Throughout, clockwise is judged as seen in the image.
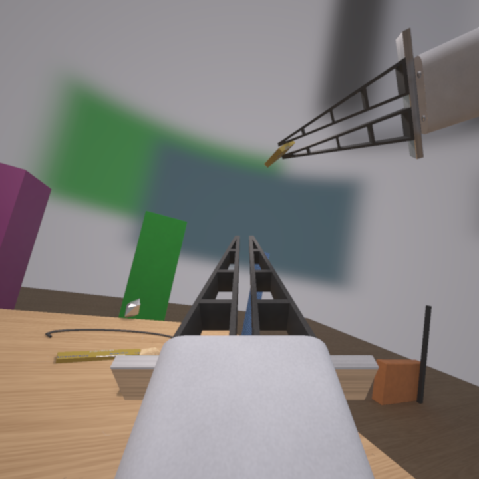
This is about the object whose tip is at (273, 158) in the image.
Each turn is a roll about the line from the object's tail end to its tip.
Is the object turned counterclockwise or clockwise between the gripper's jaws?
counterclockwise

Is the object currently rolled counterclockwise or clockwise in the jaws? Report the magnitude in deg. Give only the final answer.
26° counterclockwise
